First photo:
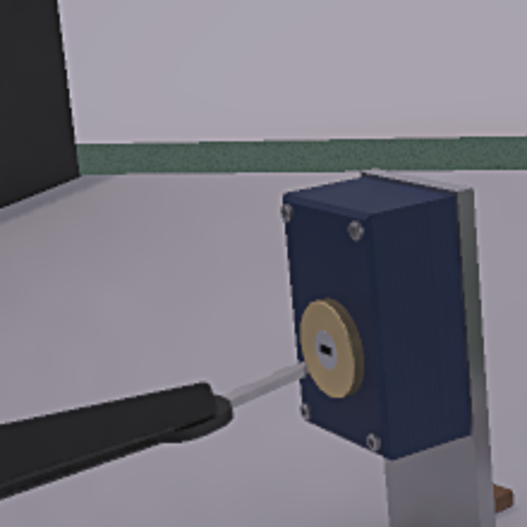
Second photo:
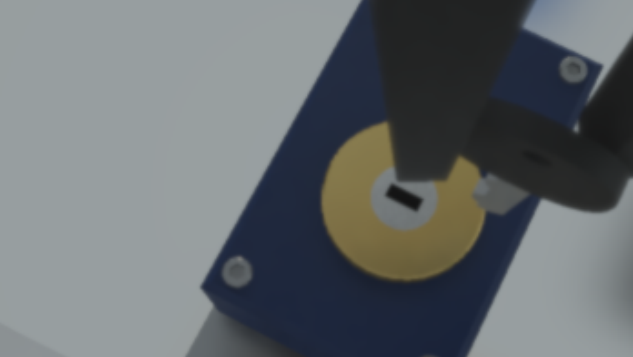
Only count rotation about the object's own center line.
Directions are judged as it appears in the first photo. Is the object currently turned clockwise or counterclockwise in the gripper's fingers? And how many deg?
27.6° clockwise
